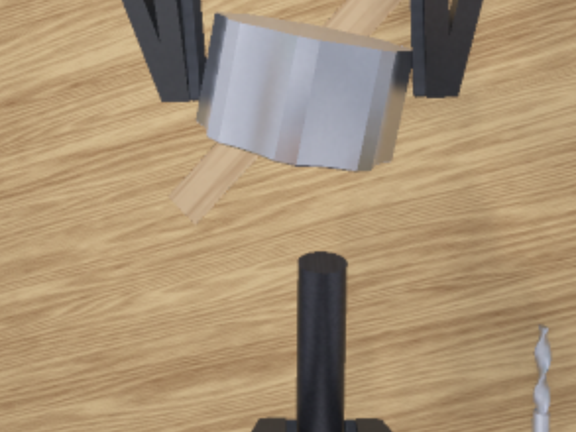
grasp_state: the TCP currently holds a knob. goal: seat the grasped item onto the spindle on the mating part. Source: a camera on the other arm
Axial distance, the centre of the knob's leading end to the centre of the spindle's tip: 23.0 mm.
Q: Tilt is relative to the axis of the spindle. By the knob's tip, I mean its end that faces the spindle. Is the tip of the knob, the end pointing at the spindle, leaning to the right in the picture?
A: No

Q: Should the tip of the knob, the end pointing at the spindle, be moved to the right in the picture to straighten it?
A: Yes

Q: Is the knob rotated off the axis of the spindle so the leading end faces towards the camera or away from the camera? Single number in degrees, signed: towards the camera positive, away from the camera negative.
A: 3

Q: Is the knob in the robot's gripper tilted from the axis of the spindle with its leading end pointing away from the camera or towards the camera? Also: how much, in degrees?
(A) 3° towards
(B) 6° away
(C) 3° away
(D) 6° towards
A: A

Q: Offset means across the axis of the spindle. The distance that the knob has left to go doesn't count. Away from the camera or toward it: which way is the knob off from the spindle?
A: toward

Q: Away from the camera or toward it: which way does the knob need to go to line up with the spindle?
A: away

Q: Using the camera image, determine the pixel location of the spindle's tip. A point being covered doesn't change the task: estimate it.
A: (322, 262)

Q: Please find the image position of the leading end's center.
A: (293, 140)

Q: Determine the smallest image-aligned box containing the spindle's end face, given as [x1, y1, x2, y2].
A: [297, 251, 347, 273]

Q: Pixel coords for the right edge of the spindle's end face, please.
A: (347, 262)

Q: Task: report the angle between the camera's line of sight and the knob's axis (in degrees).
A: 77

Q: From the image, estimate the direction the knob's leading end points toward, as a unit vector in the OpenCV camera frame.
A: [-0.19, 0.98, 0.10]

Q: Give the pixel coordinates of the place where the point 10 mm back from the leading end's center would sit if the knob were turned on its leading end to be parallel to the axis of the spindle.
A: (293, 76)

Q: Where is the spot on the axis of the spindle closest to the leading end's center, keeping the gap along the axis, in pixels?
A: (324, 129)

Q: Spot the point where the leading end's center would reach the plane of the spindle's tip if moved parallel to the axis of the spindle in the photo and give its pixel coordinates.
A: (291, 280)
